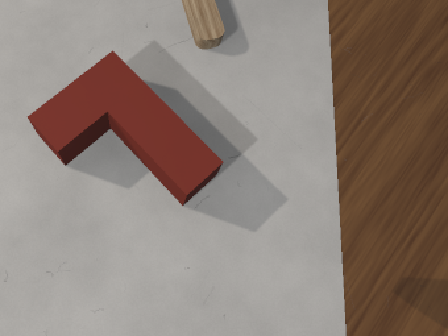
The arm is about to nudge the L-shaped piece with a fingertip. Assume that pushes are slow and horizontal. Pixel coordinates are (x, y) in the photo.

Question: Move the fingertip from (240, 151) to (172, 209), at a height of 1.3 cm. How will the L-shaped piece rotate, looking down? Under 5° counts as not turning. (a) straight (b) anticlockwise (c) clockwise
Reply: c
